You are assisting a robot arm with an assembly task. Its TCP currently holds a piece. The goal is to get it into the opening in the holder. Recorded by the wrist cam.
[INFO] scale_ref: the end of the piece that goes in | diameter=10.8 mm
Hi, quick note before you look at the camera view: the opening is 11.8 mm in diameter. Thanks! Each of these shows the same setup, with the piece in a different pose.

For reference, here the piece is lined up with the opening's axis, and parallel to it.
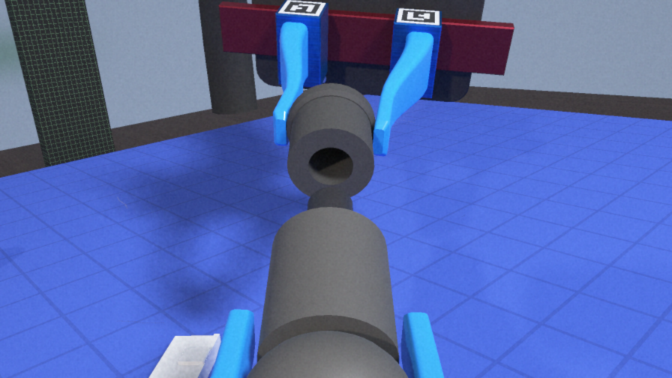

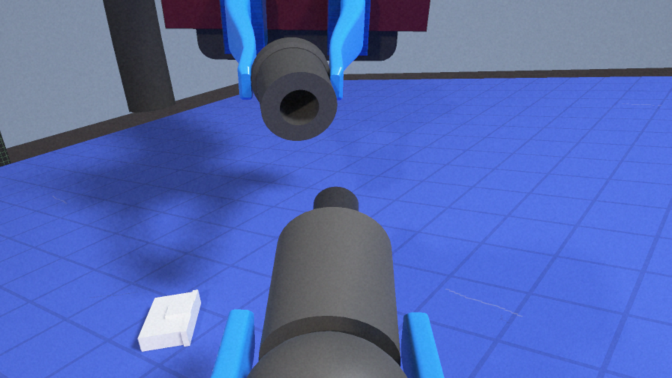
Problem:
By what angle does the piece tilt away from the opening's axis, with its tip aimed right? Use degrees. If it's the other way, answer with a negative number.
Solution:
12

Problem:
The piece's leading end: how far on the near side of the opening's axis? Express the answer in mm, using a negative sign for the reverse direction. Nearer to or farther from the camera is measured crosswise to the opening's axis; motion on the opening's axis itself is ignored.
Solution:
-4
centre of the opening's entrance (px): (299, 107)
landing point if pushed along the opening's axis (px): (309, 115)

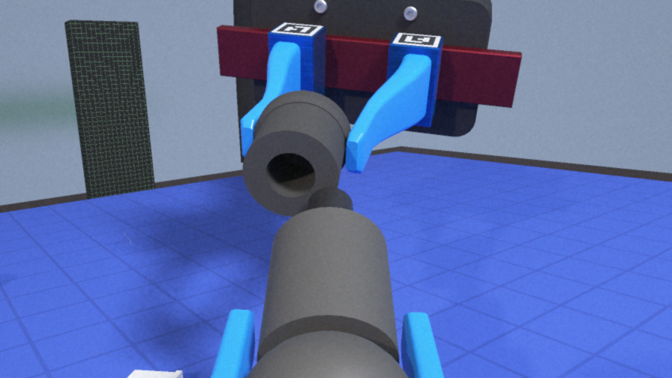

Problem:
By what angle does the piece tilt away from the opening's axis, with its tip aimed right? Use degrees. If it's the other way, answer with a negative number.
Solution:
-7

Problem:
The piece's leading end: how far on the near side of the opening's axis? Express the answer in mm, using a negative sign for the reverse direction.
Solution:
-4
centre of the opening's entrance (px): (290, 175)
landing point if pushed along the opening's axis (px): (330, 202)

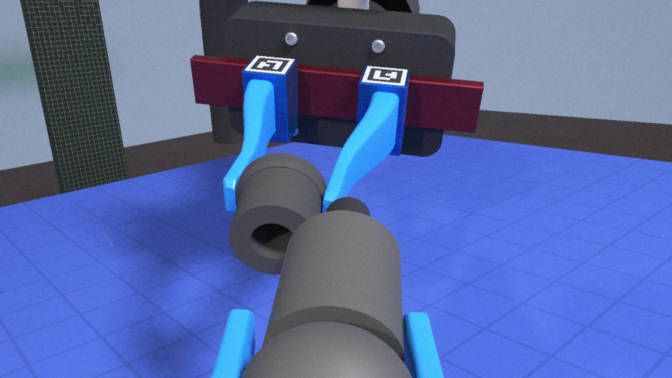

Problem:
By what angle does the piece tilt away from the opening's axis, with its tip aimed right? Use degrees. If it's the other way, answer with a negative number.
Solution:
3

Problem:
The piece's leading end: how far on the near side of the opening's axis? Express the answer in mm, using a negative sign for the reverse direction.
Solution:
13
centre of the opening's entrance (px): (273, 241)
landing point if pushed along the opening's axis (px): (348, 208)

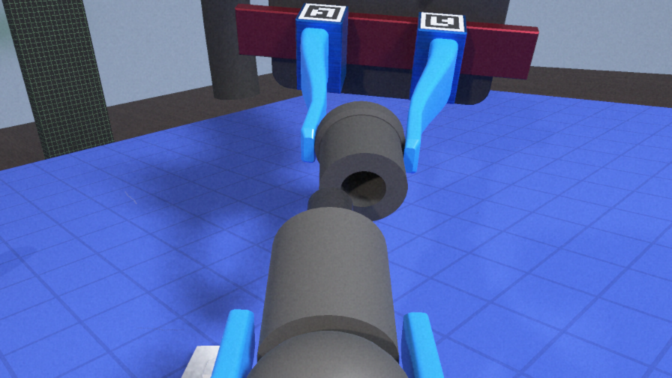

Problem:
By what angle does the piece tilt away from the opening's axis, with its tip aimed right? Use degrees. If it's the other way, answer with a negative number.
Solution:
0

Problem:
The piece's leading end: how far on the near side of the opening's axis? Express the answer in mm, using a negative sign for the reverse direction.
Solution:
4
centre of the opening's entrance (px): (363, 189)
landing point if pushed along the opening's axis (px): (330, 177)

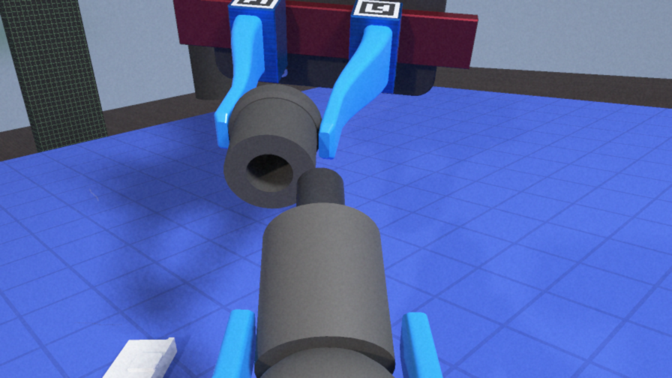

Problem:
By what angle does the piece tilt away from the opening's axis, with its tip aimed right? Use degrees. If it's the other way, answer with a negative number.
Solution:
-3

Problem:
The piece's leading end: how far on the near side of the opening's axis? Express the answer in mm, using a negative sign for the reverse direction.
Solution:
6
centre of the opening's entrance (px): (269, 173)
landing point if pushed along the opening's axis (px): (320, 156)

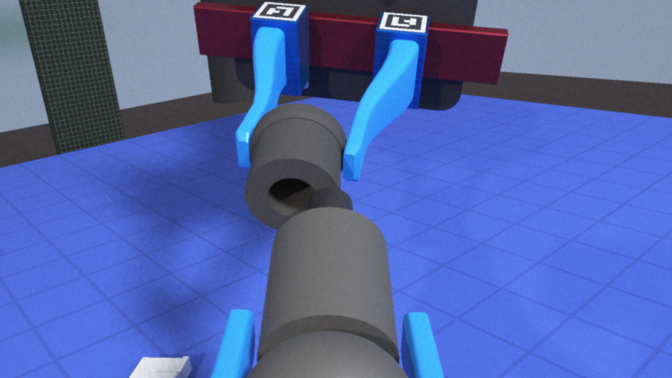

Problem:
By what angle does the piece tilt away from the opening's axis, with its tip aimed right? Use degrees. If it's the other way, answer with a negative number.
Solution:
-1
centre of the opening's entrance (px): (292, 197)
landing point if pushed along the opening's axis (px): (330, 200)

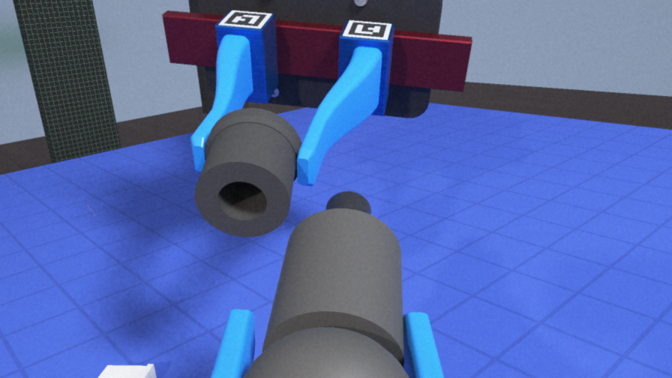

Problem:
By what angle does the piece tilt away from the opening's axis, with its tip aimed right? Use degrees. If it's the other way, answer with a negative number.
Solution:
4
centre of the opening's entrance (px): (242, 201)
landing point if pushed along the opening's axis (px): (348, 206)
